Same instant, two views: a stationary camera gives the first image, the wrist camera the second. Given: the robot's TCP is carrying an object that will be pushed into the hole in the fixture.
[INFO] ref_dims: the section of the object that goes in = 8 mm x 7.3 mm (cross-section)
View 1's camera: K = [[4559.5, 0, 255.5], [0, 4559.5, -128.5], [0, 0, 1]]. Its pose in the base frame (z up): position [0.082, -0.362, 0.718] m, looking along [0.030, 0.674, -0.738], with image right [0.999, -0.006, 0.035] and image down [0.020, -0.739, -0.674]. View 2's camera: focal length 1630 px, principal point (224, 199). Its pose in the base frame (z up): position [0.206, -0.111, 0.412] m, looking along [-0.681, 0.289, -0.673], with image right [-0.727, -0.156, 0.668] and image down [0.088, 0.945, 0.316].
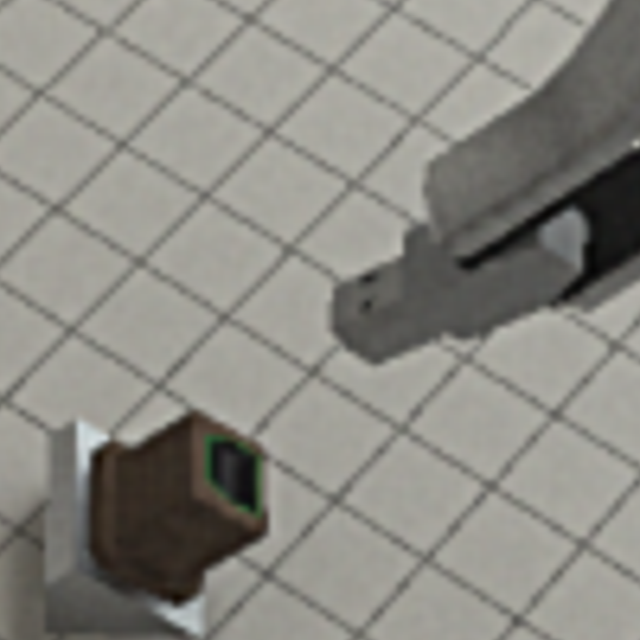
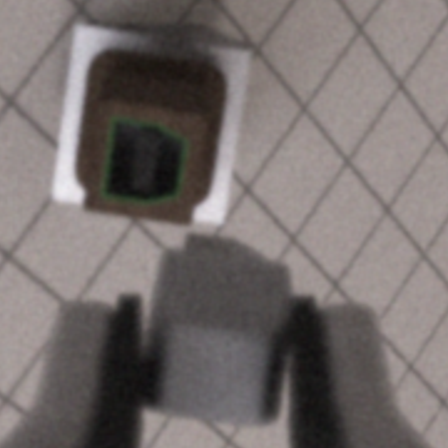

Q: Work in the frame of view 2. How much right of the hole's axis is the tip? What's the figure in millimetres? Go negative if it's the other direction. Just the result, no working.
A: +8
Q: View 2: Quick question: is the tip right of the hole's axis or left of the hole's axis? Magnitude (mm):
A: 8 mm right
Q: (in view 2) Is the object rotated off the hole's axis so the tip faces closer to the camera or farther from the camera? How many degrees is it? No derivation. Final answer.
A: 6.8 degrees farther
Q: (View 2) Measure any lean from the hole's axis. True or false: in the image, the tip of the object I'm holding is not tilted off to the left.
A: True
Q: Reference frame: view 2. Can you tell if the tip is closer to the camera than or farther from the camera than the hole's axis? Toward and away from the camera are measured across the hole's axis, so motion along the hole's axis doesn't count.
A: farther
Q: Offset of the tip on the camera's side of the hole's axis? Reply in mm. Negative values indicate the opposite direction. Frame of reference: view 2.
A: -3
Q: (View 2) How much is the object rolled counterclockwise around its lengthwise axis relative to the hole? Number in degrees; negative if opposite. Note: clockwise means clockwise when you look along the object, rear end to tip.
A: +1.3
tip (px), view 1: (351, 322)
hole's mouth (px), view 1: (231, 471)
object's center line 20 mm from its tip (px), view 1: (488, 262)
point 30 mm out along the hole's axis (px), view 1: (421, 357)
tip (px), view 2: (220, 280)
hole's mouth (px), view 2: (145, 163)
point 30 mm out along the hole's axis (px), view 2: (131, 256)
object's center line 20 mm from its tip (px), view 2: (217, 338)
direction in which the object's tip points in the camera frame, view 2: [0.01, -0.18, 0.98]
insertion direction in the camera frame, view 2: [-0.01, -0.29, 0.96]
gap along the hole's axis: 27 mm
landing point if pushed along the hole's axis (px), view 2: (220, 191)
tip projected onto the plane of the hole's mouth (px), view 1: (179, 428)
